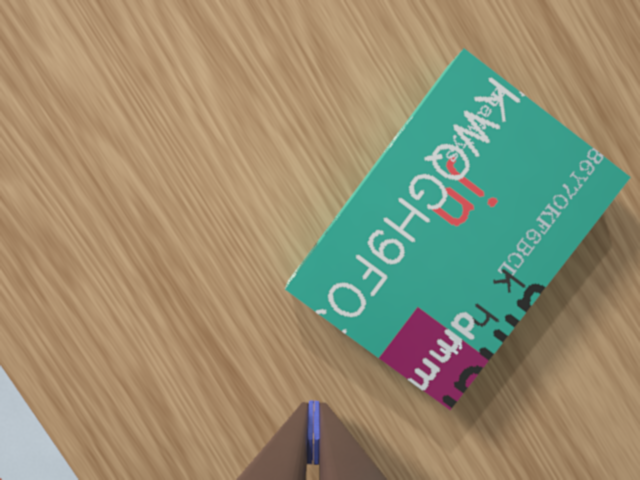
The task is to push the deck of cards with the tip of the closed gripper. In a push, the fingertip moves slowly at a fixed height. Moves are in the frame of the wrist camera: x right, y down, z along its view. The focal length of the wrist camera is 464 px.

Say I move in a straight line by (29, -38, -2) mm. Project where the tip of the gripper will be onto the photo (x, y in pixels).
(408, 292)

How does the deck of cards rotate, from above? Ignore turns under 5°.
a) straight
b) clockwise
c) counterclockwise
a
